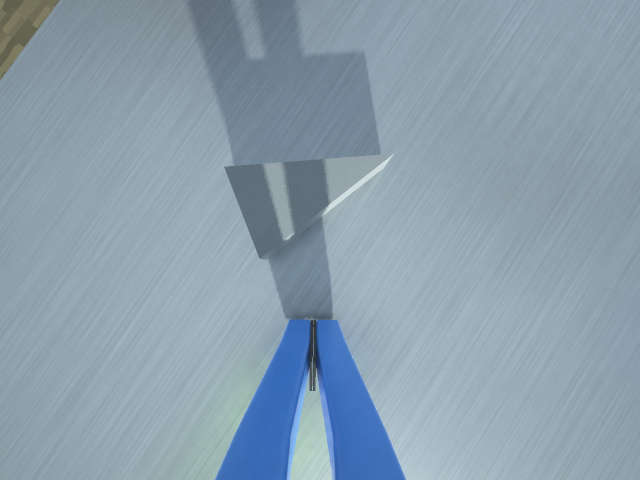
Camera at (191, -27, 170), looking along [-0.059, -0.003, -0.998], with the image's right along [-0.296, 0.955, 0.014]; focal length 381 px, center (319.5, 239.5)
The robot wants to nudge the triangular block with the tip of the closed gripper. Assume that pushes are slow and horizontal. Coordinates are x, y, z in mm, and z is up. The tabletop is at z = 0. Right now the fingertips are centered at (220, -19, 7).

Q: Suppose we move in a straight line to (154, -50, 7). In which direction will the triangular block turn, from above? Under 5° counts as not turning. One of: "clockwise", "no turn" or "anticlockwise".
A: clockwise
